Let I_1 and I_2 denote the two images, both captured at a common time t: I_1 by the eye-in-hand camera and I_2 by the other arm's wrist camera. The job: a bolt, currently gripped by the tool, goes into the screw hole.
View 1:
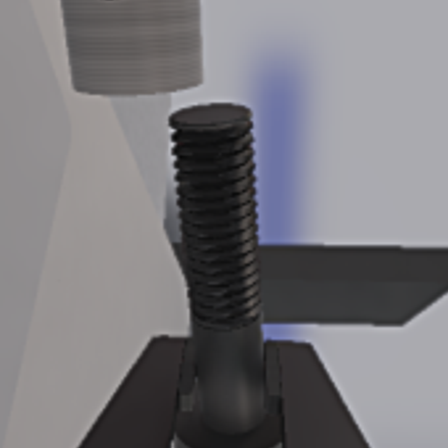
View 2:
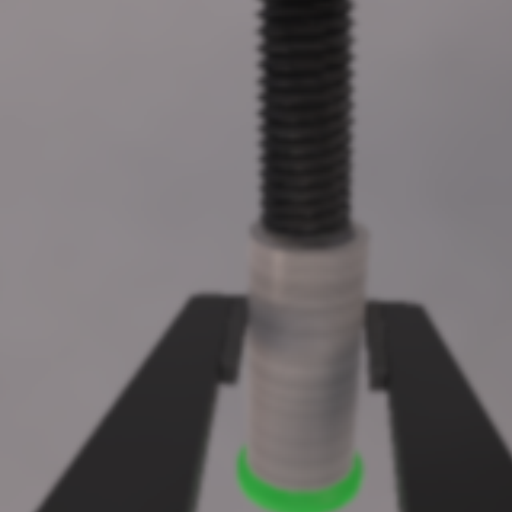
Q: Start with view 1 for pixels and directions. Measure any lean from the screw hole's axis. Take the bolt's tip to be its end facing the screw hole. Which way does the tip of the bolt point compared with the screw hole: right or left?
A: Left
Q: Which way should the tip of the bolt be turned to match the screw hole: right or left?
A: Right
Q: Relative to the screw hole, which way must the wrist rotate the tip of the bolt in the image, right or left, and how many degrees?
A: Right, 2 degrees
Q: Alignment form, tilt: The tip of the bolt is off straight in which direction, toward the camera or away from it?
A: The tip is off straight by 2° toward the camera.
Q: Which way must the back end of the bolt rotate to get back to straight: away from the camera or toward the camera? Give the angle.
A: Toward the camera, 2°
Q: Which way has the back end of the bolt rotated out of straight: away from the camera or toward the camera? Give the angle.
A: Away from the camera, 2°
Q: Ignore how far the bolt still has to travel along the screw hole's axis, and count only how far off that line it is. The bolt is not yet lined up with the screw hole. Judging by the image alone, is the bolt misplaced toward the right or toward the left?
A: Toward the right
